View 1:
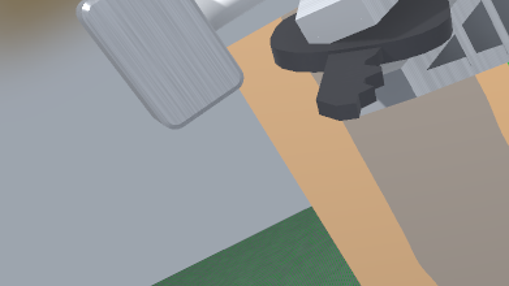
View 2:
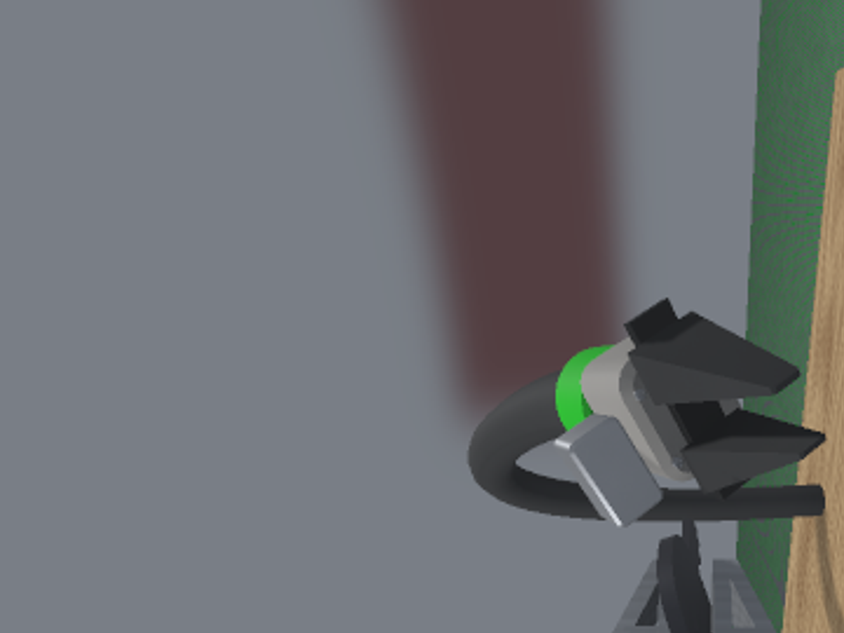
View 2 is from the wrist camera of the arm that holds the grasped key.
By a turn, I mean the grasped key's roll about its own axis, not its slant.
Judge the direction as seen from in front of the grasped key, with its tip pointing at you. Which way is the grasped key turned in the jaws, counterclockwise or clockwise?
clockwise

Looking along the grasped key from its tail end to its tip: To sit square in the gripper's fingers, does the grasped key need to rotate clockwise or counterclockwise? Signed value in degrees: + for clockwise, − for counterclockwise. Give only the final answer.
+20

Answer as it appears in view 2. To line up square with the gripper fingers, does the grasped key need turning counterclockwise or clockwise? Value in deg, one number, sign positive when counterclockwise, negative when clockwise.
-20

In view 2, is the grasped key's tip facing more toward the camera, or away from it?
away
